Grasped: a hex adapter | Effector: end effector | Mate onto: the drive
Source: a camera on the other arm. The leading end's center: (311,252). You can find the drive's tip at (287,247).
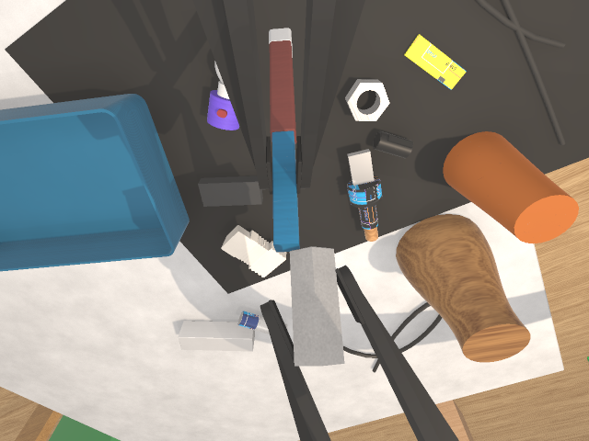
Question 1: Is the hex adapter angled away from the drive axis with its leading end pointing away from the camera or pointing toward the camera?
toward
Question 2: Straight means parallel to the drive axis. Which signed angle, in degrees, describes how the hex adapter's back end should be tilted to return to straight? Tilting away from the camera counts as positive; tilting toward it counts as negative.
-3°
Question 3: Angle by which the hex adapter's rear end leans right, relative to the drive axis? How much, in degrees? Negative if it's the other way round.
0
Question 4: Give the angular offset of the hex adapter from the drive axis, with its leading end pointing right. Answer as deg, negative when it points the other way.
0
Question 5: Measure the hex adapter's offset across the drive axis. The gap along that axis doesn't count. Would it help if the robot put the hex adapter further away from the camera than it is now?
No
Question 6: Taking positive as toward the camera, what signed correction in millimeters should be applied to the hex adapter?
+5 mm
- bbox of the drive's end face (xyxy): [273, 243, 300, 252]
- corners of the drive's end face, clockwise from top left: (273,244), (299,243), (300,251), (276,252)
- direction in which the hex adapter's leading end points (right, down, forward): [-0.05, -0.94, 0.34]
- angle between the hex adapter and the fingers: 23°
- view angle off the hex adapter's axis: 76°
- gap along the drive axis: 1 mm
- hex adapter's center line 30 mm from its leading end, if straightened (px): (316,333)
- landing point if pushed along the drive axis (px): (311,250)
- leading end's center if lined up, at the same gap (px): (287,250)
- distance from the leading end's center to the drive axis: 10 mm
